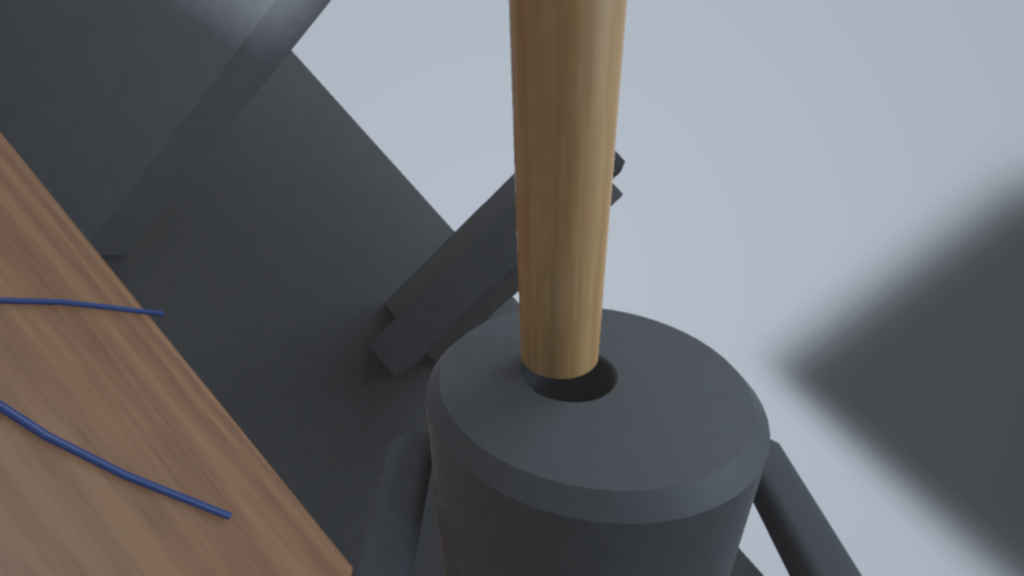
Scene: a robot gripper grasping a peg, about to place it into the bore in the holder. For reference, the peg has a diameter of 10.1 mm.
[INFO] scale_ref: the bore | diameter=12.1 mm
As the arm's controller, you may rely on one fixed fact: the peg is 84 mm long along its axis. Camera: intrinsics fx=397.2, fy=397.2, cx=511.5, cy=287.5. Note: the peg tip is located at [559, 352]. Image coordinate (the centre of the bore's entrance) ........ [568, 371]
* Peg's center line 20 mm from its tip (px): [562, 203]
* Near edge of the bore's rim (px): [567, 400]
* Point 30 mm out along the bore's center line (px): [583, 121]
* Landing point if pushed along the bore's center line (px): [558, 366]

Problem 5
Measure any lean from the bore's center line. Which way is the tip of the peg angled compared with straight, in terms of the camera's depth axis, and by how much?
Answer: Away from the camera, 6.6°

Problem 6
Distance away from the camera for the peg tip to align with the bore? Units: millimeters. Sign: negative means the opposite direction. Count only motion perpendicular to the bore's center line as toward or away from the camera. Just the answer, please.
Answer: -1.0

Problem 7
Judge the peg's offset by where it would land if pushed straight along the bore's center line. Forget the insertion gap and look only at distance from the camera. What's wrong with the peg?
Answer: Too far from the camera.

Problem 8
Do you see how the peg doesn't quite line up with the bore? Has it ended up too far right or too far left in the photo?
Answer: It's ended up too far left.

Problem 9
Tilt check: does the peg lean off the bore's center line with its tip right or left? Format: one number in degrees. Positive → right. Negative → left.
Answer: +1.2
